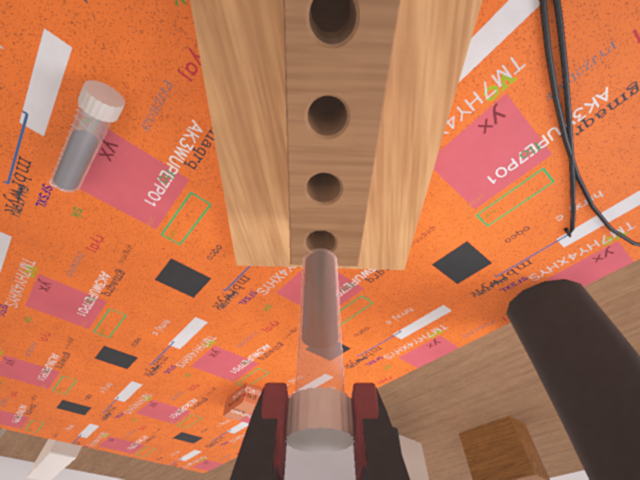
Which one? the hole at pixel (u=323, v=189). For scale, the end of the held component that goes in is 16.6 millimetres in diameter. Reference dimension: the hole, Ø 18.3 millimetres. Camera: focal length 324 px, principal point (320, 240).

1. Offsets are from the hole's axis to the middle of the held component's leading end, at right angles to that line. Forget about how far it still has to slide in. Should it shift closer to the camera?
Yes
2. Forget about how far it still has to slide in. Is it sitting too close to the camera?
No
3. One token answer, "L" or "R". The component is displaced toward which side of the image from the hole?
L
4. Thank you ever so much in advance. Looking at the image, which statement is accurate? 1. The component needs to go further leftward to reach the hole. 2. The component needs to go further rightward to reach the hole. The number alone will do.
2
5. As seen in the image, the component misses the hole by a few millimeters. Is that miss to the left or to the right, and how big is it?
To the left, 2.1 mm
